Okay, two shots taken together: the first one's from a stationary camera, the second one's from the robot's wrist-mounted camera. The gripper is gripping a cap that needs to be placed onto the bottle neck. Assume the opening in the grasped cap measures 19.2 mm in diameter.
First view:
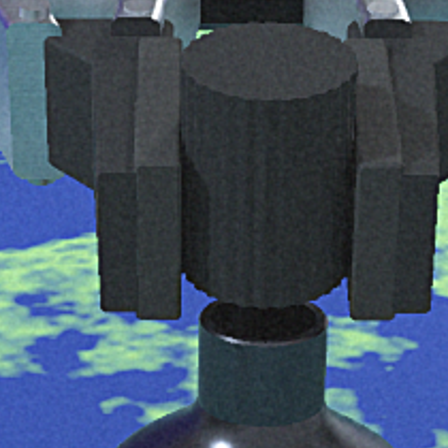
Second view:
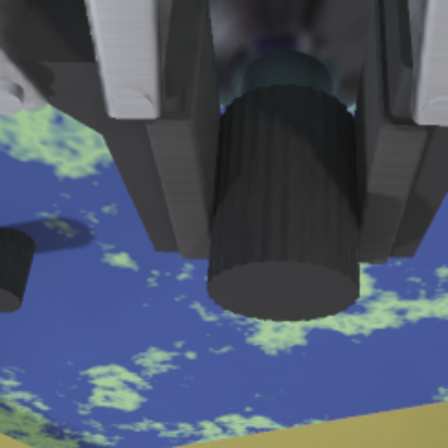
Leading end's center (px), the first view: (264, 264)
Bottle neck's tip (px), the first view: (263, 316)
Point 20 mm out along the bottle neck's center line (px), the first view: (267, 178)
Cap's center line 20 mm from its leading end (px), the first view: (267, 134)
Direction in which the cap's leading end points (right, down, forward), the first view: [-0.02, 0.81, 0.59]
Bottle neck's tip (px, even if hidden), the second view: (285, 134)
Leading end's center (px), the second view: (287, 129)
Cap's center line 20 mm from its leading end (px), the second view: (284, 232)
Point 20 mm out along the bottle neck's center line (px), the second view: (284, 222)
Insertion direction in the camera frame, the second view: [0.02, -0.83, 0.56]
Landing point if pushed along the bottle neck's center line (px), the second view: (287, 108)
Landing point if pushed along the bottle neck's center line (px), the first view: (263, 297)
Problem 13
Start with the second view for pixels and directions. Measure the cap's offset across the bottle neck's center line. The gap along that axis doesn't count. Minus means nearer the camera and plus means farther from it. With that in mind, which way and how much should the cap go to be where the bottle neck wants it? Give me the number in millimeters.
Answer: +6.5 mm
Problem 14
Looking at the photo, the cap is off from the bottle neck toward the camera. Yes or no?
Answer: Yes
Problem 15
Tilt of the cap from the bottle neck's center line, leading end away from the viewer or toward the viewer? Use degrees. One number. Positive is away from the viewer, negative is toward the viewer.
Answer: -8
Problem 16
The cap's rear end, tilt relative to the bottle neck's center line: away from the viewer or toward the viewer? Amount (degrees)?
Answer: 8° away
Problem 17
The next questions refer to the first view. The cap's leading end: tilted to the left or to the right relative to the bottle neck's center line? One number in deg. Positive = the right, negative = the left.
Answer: 0
